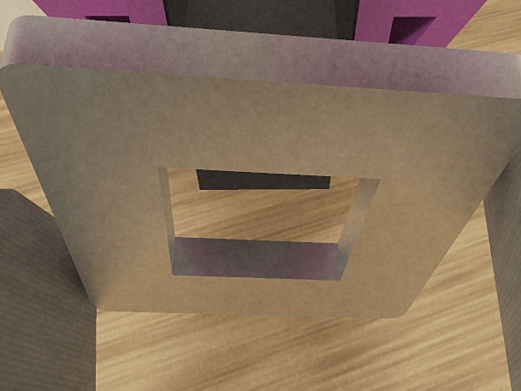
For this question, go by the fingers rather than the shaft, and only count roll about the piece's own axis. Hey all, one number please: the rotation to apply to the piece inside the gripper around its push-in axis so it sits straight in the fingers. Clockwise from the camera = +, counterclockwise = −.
-17.9°

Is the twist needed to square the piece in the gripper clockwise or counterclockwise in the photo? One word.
counterclockwise

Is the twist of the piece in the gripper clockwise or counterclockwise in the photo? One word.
clockwise

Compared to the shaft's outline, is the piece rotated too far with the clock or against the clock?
with

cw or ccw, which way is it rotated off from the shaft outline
cw

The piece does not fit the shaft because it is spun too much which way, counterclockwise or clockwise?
clockwise
